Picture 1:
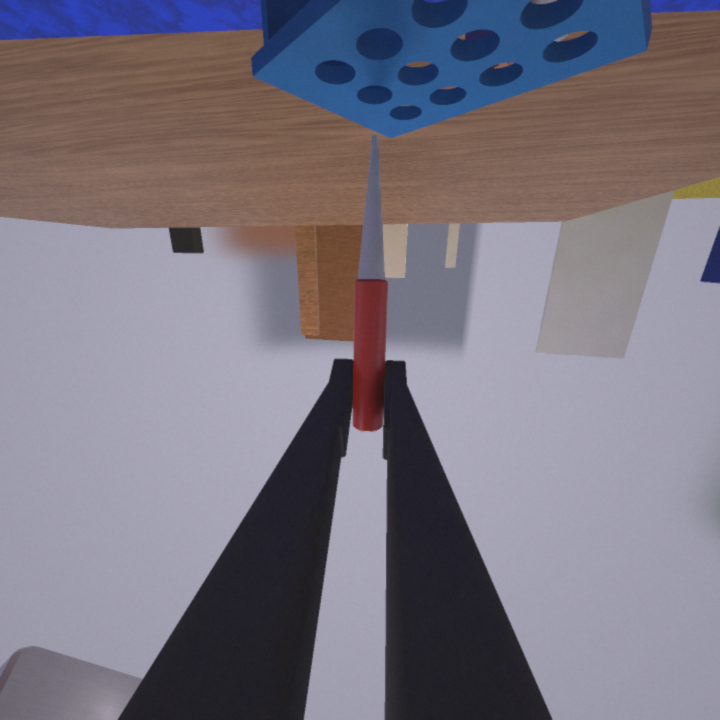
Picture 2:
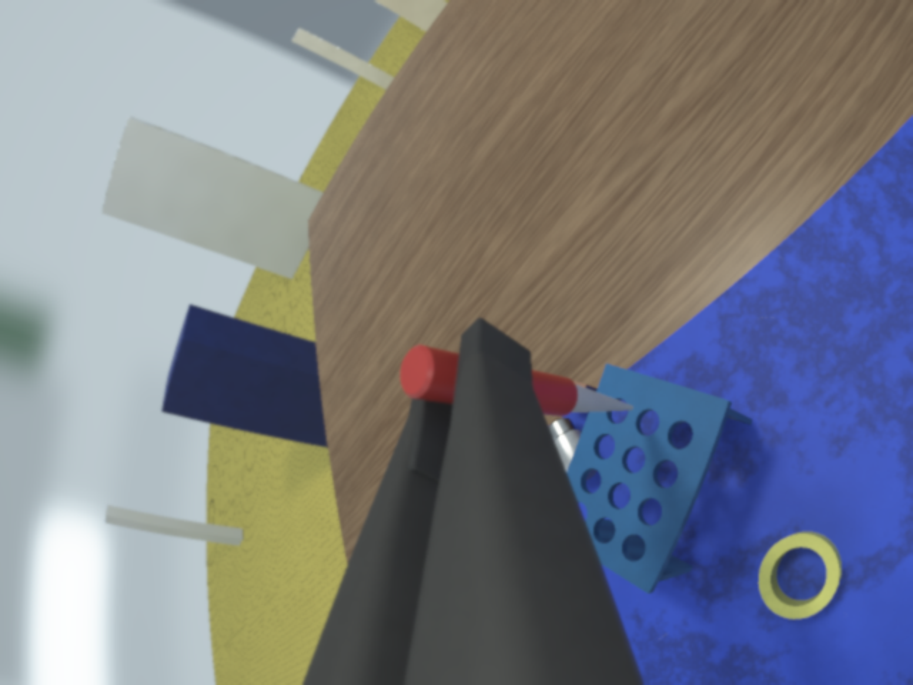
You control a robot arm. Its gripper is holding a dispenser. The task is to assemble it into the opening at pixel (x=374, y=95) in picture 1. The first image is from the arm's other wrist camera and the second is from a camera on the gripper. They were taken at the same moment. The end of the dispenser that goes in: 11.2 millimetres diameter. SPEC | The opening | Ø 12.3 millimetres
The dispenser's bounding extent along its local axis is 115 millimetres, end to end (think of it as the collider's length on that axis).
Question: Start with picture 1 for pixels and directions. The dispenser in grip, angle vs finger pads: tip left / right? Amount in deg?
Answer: 0 degrees

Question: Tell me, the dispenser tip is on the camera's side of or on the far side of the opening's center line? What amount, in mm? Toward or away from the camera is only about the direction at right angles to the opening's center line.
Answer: 6.2 mm to the far side

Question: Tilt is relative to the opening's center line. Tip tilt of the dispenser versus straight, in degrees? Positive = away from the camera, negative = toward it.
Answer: +6°

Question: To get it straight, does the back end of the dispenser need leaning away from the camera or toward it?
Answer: Away from the camera
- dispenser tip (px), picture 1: [375, 136]
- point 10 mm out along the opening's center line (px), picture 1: [373, 130]
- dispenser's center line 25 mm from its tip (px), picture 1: [373, 209]
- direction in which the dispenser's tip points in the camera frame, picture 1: [0.02, -0.98, -0.21]
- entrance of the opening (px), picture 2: [647, 422]
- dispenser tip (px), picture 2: [631, 407]
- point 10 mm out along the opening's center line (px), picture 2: [636, 419]
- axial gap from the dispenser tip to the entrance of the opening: 9.7 mm
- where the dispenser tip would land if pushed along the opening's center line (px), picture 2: [641, 411]
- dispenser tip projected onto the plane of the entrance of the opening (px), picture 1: [375, 104]
